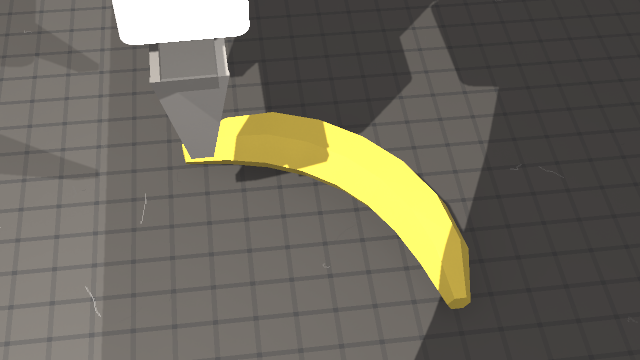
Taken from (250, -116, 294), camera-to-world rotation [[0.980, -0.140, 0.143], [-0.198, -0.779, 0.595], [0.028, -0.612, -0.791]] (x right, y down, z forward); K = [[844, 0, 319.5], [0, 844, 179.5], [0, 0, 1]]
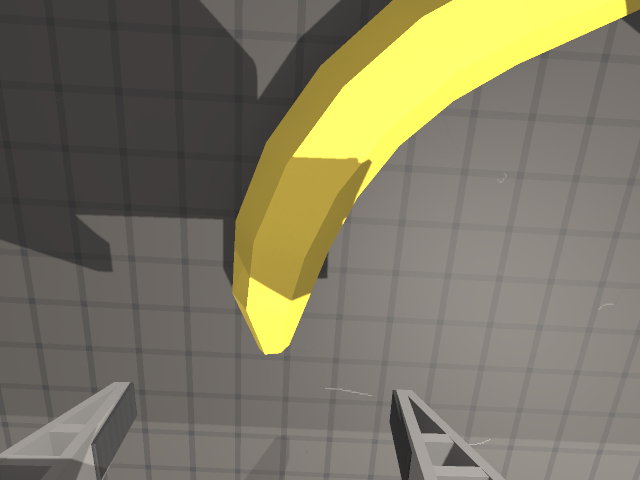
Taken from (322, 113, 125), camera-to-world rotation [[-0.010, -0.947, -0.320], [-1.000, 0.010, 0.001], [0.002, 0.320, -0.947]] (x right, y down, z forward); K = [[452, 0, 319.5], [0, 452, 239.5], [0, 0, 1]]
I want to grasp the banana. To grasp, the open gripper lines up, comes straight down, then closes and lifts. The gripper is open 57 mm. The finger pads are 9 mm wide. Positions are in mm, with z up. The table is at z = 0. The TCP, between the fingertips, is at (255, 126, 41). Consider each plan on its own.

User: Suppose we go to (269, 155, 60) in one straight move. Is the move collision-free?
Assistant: Yes.

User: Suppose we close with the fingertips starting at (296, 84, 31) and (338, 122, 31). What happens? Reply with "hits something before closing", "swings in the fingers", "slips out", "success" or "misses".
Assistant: misses

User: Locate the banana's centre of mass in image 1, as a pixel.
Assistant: (344, 176)

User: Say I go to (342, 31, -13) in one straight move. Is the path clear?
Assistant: No
